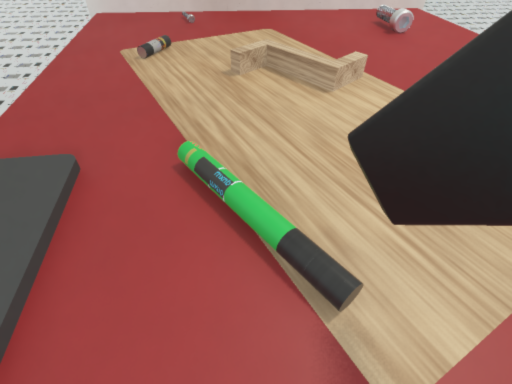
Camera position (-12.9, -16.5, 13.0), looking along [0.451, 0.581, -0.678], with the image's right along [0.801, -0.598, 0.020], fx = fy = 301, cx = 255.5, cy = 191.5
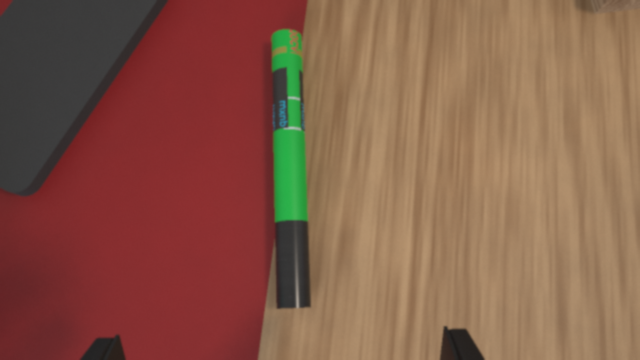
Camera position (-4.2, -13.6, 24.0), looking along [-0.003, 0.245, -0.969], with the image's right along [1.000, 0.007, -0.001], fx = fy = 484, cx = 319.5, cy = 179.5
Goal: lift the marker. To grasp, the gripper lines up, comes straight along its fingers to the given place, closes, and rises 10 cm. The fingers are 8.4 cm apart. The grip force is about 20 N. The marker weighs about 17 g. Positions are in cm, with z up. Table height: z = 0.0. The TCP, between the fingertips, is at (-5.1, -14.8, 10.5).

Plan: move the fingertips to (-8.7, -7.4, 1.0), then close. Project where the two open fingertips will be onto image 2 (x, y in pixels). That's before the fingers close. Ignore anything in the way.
(144, 172) and (314, 168)

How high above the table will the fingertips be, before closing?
1.0 cm

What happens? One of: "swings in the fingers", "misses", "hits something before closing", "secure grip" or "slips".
secure grip
